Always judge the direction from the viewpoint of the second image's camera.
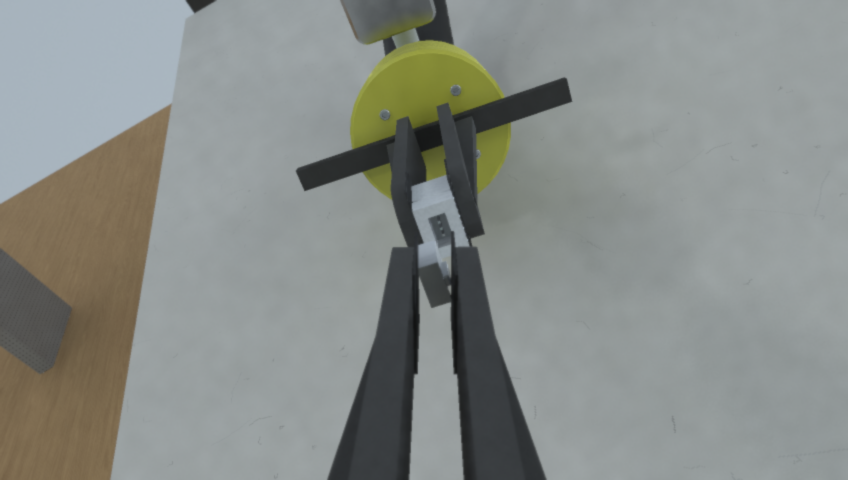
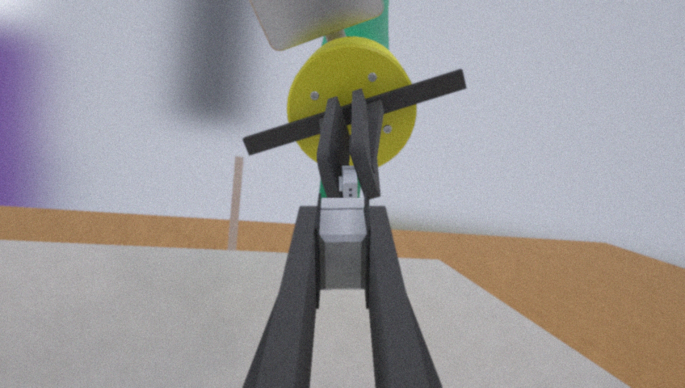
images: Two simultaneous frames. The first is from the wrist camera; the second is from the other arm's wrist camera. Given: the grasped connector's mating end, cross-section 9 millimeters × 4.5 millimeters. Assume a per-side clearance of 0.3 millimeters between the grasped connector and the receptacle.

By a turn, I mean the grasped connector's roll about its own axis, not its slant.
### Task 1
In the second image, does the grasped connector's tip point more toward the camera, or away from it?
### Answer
Toward
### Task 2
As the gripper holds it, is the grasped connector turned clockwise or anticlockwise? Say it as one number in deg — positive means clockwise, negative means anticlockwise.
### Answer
18
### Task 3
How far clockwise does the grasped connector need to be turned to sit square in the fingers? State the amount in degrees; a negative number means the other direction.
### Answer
-18
